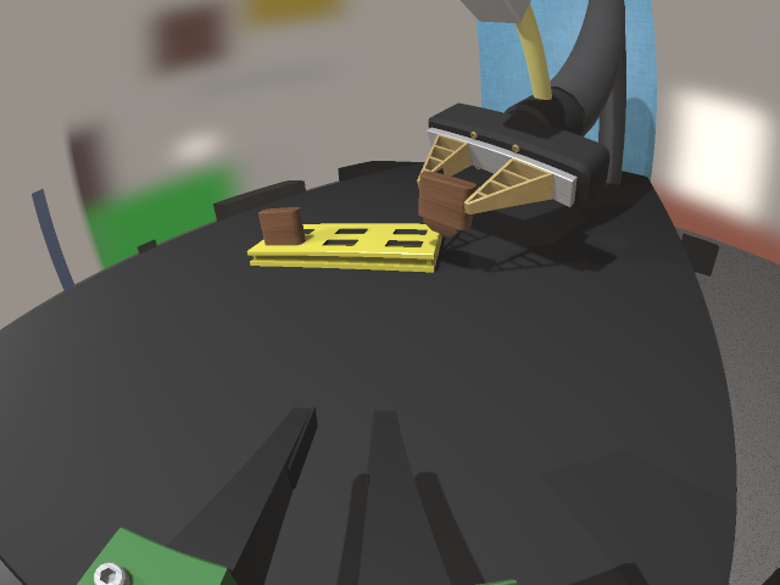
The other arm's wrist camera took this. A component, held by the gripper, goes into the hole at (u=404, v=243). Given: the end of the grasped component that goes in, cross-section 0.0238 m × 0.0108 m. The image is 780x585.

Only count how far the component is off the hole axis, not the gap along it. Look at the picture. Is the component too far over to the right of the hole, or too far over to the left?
right
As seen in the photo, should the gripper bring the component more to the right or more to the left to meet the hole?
It should bring it more to the left.
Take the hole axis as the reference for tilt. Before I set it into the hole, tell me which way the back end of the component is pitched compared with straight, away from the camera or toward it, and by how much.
Toward the camera by 10.8°
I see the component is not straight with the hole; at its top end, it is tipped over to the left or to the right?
It is tipped to the right.
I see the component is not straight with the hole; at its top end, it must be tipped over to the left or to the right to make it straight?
It must be tipped to the left.
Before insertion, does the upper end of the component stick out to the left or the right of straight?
right
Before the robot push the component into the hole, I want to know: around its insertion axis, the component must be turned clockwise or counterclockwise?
Counterclockwise
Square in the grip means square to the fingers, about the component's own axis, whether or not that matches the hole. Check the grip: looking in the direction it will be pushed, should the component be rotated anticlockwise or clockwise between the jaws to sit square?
It should be rotated clockwise between the jaws.
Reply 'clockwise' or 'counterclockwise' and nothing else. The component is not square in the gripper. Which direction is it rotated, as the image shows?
counterclockwise
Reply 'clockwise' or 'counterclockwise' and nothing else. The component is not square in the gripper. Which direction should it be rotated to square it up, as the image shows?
clockwise
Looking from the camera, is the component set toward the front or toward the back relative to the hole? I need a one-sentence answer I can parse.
It is set toward the front.
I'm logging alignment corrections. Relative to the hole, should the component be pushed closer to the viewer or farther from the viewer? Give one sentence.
It should be pushed farther from the viewer.
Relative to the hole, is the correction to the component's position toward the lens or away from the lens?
Away from the lens
